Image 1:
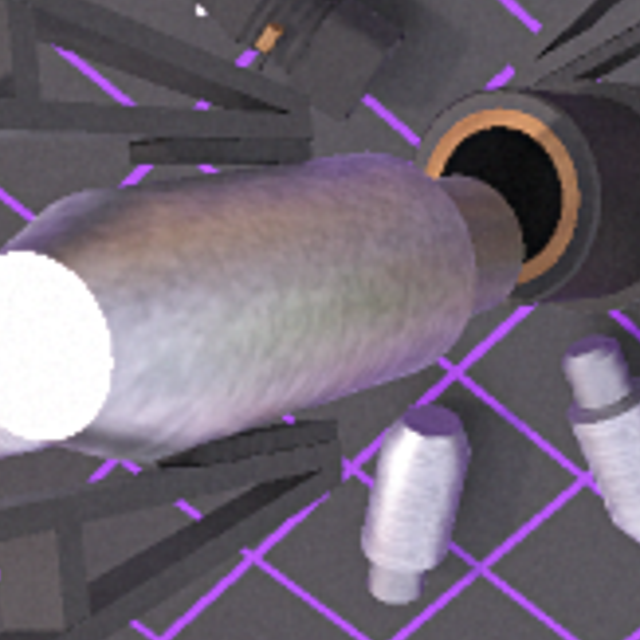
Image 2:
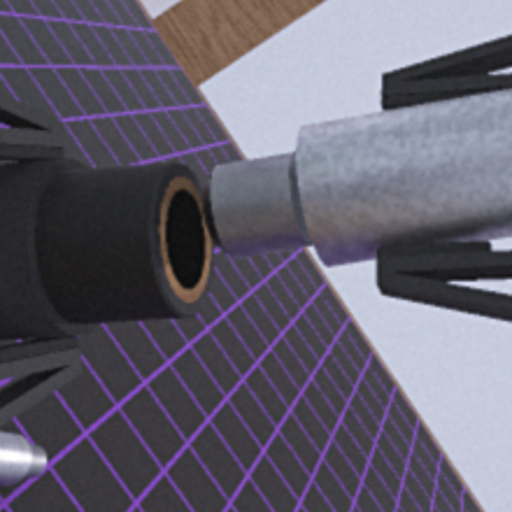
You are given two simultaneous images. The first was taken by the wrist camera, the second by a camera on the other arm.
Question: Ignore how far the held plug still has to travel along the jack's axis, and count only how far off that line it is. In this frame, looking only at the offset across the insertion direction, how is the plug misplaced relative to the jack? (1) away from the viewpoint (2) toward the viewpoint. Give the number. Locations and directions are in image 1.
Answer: 1
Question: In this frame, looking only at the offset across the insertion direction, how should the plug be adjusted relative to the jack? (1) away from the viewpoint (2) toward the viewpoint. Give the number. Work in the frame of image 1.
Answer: 2
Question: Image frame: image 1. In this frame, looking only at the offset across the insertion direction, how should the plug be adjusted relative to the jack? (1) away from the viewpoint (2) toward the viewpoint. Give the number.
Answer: 2
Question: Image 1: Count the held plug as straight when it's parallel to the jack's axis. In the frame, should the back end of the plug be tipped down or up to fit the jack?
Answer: up
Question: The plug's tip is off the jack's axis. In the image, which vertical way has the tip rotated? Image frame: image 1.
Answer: Up
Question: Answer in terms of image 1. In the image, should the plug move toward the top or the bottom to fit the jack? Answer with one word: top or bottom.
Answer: top
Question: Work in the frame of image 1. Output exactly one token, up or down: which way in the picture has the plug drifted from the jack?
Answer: down
